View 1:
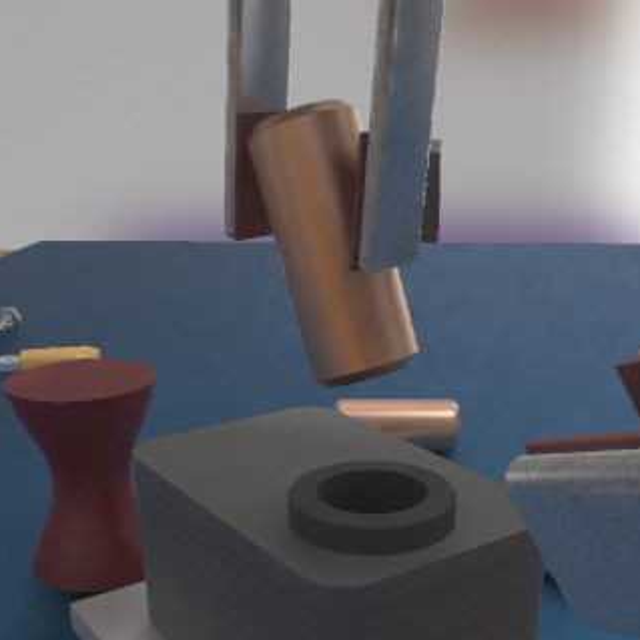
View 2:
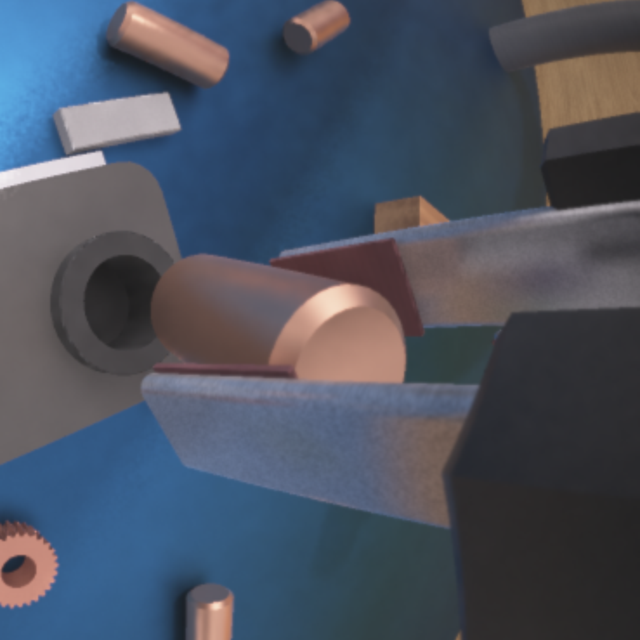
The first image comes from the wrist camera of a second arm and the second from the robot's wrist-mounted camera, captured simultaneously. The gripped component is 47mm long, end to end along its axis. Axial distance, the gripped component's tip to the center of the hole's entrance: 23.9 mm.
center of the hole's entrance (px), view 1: (371, 490)
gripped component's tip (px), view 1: (368, 375)
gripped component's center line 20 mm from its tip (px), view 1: (339, 267)
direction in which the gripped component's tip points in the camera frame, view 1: [0.27, 0.94, 0.20]
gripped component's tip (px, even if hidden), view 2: (198, 306)
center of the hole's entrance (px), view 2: (128, 302)
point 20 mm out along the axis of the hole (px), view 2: (178, 299)
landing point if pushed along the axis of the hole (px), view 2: (134, 309)
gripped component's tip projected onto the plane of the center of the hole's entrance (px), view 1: (367, 495)
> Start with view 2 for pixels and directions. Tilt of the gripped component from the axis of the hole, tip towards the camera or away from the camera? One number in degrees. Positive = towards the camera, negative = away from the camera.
-15.9
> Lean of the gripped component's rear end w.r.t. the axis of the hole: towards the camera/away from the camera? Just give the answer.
towards
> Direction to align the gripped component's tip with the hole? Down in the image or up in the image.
up
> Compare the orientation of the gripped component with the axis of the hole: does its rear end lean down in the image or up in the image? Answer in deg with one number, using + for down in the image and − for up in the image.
10.0
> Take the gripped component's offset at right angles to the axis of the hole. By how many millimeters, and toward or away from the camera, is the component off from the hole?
1.7 mm away from the camera.
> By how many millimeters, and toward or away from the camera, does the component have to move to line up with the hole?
1.7 mm toward the camera.
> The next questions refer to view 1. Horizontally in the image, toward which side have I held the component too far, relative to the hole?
The left.
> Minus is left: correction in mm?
0.9 mm
